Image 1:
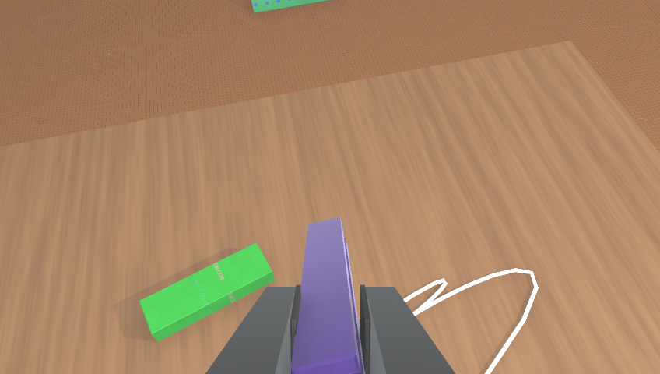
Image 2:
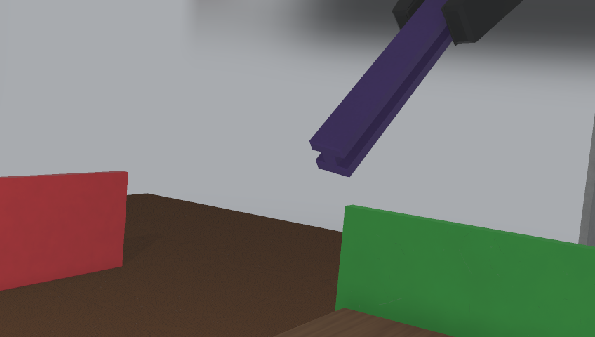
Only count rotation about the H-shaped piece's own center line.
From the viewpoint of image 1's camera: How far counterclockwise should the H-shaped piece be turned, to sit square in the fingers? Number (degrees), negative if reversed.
-14
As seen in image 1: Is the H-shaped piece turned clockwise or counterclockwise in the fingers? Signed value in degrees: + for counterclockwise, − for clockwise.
14
